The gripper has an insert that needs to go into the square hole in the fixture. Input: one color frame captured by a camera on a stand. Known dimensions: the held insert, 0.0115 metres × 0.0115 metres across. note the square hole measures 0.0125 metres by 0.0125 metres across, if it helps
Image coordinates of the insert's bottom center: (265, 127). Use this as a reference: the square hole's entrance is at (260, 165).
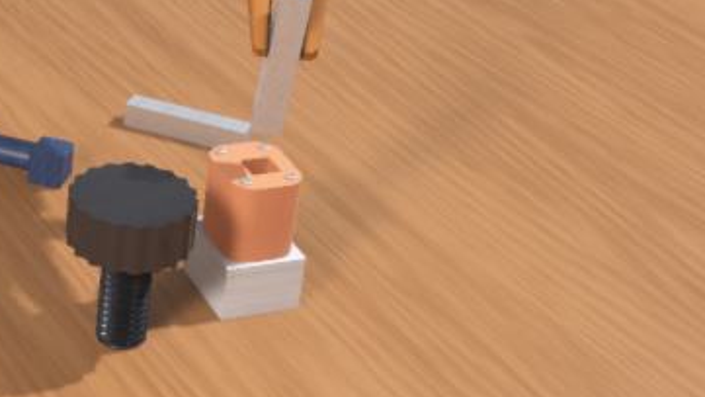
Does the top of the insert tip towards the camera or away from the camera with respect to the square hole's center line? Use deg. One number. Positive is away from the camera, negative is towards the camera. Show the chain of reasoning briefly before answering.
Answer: Bottom at (265, 127)
50 mm back along its center line: (291, 12)
If it were straight, that would be at (281, 8)
The difference has a component of 2.7 px towards the camera
At about 1.04 px/mm, that's 2.7 / 1.04 = 2.6 mm
Its top leans asin(2.6 / 50) = 3° that way, so its bottom points away from the camera
Answer: -3
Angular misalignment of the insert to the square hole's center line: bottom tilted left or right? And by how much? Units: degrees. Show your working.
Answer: Bottom at (265, 127)
50 mm back along its center line: (291, 12)
If it were straight, that would be at (281, 8)
The difference has a component of 10.1 px right
At about 2.69 px/mm, that's 10.1 / 2.69 = 3.8 mm
Its top leans asin(3.8 / 50) = 4° that way, so its bottom points left
Answer: Left, 4 deg
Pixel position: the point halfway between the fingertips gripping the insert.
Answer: (284, 54)
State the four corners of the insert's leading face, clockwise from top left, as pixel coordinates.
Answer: (251, 117), (279, 122), (280, 137), (251, 132)
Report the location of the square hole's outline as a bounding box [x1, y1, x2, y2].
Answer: [239, 156, 281, 175]
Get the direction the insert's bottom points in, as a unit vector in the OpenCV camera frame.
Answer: [-0.17, 0.84, 0.52]
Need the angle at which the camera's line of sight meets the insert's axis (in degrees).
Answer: 60 deg
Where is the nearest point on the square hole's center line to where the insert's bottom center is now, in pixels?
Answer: (265, 127)
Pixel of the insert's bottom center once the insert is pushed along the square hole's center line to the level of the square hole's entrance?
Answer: (260, 165)
